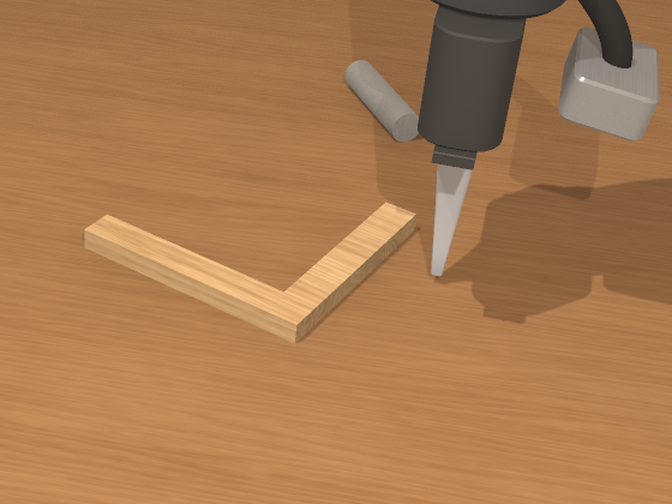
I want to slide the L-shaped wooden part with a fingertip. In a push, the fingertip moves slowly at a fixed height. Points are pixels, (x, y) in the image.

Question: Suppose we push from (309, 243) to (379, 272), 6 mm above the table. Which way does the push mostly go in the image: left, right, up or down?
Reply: right

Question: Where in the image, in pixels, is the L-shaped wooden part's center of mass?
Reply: (267, 268)

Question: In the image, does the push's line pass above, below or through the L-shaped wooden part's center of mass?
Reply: Above it

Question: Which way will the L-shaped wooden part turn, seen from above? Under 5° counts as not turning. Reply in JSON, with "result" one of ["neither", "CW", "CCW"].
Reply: {"result": "CW"}
